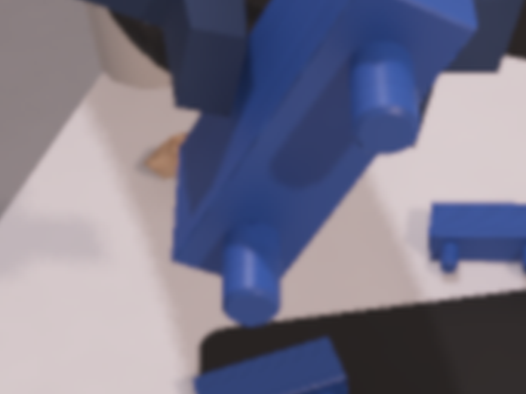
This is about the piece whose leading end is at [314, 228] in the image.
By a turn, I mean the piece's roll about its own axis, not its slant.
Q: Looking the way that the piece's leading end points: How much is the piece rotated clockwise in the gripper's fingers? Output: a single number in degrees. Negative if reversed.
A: -14
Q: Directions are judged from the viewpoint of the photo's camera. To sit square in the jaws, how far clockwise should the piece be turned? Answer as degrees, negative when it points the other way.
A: -14
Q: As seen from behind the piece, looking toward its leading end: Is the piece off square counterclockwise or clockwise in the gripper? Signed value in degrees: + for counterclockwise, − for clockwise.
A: +14
